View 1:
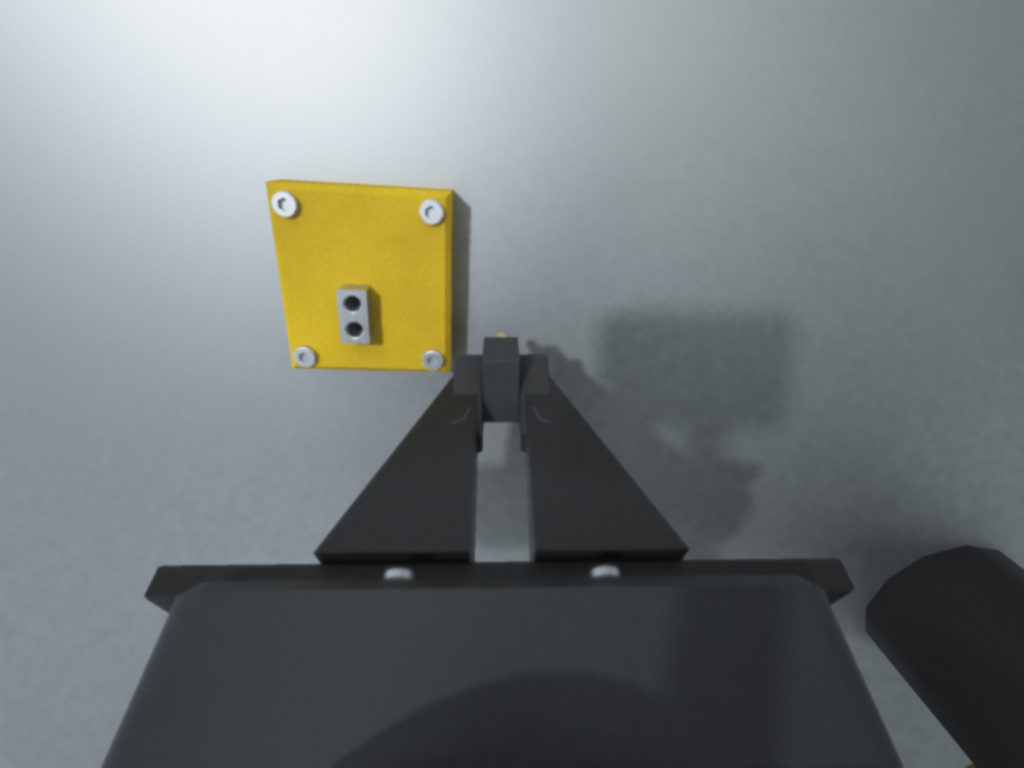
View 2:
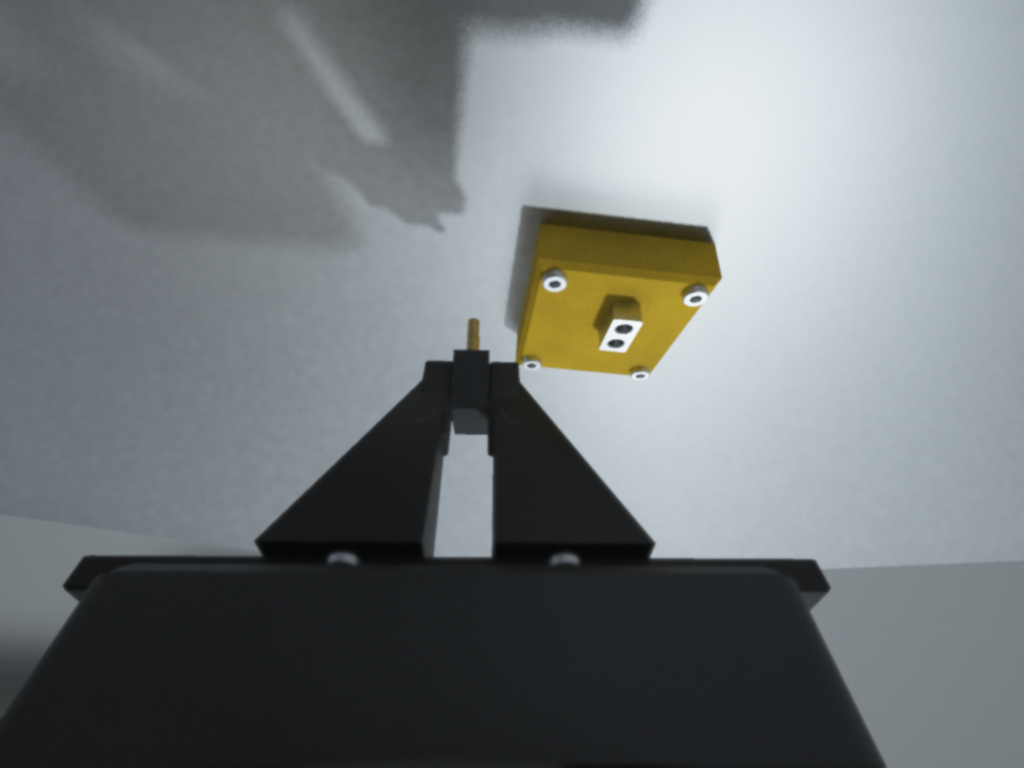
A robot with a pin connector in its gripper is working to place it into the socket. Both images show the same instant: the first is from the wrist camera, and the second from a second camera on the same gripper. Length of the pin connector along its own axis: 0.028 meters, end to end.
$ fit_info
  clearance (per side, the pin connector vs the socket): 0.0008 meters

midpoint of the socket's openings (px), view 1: [353, 317]
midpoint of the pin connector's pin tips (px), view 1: [501, 350]
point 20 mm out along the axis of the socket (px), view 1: [336, 341]
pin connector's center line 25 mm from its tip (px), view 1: [501, 387]
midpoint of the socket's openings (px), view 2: [619, 336]
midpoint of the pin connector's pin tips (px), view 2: [474, 329]
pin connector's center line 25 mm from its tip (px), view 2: [470, 411]
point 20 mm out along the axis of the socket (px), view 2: [623, 395]
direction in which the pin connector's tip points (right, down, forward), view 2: [0.00, -0.88, 0.47]
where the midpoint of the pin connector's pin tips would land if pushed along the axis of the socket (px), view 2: [476, 309]
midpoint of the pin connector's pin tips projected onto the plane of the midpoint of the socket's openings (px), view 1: [499, 342]

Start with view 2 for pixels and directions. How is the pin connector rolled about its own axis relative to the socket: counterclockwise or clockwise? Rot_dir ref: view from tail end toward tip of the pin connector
counterclockwise

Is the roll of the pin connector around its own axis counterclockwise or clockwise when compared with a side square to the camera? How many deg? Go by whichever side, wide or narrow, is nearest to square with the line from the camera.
counterclockwise, 2.8°

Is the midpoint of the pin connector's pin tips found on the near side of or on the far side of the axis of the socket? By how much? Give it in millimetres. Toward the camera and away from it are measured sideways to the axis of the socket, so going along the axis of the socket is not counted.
near side, 13.4 mm

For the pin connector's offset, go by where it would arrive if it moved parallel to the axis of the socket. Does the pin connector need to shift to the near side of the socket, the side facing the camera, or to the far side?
far

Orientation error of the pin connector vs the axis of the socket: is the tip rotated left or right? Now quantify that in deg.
left, 3.2°

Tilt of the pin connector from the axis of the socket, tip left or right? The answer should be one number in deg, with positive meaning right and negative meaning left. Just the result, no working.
-3.2

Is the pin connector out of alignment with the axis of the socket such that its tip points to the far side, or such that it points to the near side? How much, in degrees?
near side, 0.4°

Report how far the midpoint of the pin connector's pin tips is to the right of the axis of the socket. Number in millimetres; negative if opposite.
-42.2

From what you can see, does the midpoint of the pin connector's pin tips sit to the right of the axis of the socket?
no
